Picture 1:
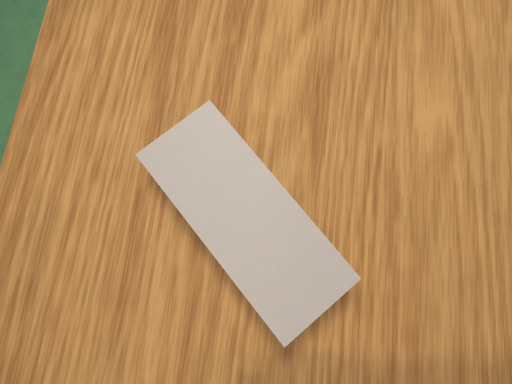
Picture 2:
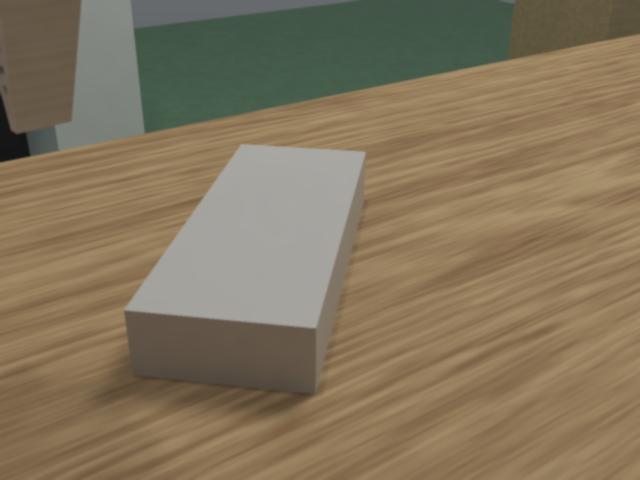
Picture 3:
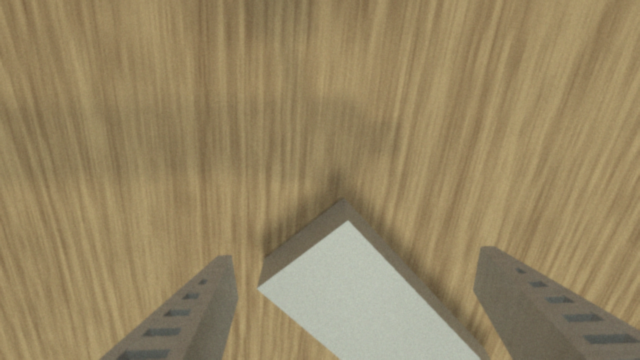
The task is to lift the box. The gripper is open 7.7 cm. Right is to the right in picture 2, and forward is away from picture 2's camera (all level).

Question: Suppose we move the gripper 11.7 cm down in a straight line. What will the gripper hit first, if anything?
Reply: Nothing
